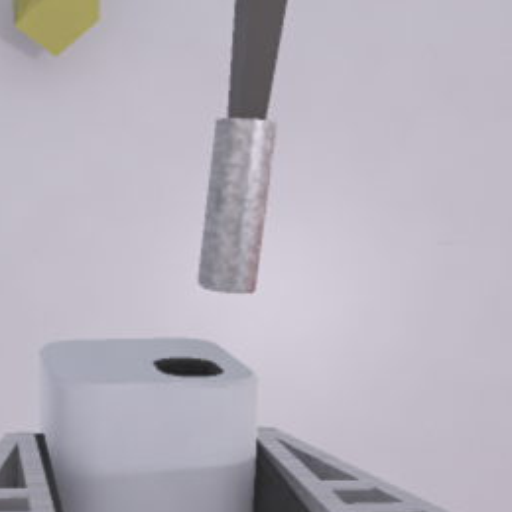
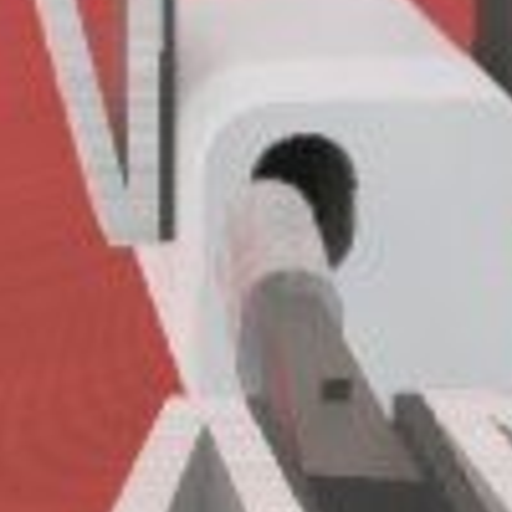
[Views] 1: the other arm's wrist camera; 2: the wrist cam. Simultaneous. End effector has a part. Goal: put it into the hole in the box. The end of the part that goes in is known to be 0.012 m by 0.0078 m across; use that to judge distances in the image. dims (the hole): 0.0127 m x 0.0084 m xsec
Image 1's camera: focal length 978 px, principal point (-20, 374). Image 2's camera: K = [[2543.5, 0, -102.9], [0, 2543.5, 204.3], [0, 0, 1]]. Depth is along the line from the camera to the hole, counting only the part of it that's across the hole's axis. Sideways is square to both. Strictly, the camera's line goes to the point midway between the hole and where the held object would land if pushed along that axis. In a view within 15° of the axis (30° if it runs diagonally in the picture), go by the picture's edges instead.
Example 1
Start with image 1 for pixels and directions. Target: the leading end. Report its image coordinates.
(225, 288)

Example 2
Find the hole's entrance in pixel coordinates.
(187, 366)

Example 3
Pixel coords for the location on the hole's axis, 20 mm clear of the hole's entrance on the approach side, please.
(191, 236)

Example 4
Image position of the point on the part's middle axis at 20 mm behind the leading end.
(241, 153)

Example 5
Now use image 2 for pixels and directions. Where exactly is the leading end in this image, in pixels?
(264, 246)

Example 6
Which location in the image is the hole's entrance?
(302, 207)

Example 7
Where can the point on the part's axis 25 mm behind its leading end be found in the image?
(289, 344)

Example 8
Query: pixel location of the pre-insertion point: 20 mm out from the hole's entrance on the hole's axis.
(343, 277)

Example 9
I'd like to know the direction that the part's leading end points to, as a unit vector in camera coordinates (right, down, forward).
[0.06, -0.28, 0.96]

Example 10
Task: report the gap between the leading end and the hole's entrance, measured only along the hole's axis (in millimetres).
12.2

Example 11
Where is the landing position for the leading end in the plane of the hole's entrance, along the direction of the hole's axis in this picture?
(243, 205)

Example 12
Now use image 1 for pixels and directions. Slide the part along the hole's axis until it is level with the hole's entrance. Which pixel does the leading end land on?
(222, 366)

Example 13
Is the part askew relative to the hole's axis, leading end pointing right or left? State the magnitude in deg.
5 degrees left

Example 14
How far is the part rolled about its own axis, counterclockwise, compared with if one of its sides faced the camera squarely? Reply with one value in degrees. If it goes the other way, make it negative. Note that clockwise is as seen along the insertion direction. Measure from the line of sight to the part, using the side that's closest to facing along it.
12

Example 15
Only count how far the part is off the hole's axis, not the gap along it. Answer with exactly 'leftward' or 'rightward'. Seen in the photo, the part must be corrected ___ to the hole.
leftward

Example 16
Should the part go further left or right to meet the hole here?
left

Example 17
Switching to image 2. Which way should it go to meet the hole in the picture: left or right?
Right

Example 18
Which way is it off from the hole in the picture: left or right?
Left
